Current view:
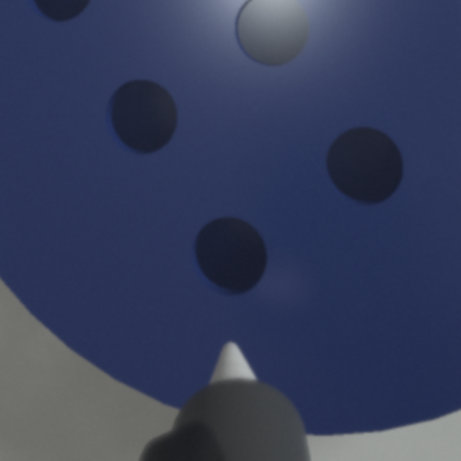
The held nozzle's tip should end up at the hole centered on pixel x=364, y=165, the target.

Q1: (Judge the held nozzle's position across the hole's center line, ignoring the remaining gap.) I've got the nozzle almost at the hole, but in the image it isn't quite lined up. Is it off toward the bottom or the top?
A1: bottom
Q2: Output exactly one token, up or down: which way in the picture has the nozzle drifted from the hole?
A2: down
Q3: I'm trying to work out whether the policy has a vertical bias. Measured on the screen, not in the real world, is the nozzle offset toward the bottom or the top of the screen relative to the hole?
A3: Bottom
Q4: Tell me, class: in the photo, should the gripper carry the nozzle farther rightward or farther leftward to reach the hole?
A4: It should carry it farther rightward.
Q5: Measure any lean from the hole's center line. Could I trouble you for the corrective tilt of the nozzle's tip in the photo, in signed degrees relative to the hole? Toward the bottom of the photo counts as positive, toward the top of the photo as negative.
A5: +11°
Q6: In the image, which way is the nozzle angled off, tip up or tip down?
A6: Tip up
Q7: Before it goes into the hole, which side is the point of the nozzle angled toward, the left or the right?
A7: It's angled toward the left.
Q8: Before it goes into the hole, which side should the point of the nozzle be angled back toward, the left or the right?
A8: It should be angled back toward the right.
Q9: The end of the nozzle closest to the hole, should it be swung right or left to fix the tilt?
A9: It should be swung right.
